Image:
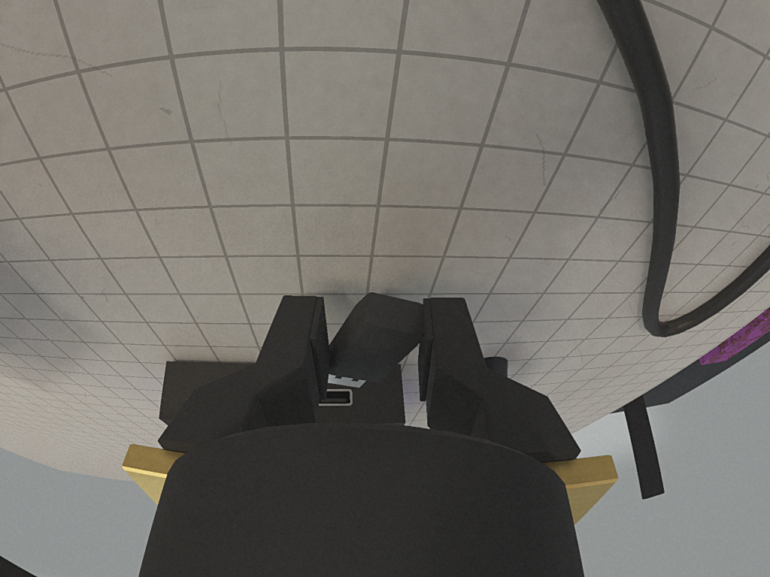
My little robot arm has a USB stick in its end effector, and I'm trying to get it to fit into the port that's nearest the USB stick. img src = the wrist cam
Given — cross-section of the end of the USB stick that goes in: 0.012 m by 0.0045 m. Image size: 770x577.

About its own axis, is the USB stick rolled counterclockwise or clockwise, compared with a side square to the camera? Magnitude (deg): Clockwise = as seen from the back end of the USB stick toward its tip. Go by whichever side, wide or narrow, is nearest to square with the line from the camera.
Counterclockwise, 34.2°
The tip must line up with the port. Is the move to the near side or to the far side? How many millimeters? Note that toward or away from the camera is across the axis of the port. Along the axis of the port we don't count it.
Far side, 2 mm
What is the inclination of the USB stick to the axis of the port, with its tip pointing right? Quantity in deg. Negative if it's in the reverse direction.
-15.5
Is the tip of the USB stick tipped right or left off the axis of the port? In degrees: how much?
Left, 15.5°
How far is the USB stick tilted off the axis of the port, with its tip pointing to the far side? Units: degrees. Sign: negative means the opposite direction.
-2.0
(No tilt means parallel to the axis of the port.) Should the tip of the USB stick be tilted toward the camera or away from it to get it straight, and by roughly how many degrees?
Away from the camera, 2.0°
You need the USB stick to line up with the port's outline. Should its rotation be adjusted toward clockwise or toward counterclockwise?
It should be adjusted toward counterclockwise.
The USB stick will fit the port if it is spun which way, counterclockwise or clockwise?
counterclockwise
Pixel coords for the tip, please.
[341, 378]
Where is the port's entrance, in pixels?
[333, 397]
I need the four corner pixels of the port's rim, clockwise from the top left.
[316, 391], [349, 391], [350, 403], [316, 403]
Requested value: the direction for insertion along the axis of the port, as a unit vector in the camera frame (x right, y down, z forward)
[-0.12, 0.53, 0.84]
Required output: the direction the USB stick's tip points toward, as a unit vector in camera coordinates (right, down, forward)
[-0.38, 0.52, 0.77]
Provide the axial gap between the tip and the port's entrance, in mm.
28 mm
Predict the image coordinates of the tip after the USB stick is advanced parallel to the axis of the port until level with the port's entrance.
[339, 403]
